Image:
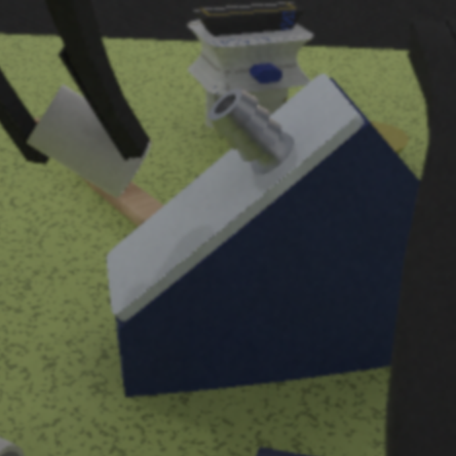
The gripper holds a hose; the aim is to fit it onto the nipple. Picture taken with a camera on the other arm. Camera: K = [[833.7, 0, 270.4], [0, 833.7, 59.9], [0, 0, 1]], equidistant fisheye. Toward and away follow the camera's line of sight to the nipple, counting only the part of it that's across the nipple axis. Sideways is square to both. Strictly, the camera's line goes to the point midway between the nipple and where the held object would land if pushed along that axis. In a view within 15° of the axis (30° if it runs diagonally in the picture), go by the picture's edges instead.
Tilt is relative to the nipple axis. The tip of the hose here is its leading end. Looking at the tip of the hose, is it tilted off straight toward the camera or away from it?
Toward
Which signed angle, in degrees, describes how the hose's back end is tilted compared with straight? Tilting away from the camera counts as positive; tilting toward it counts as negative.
+14°
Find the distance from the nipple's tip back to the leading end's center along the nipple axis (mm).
3.8
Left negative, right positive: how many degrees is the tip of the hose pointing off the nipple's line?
13°
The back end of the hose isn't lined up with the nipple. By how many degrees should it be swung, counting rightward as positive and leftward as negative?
+13°
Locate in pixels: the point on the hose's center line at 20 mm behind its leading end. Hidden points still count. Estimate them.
(76, 133)
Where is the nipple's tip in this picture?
(225, 104)
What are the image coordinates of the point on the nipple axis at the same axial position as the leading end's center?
(216, 95)
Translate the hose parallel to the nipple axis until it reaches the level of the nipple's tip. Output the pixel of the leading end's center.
(142, 177)
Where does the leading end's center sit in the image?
(134, 169)
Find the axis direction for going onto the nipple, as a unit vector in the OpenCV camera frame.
[0.61, 0.69, 0.39]
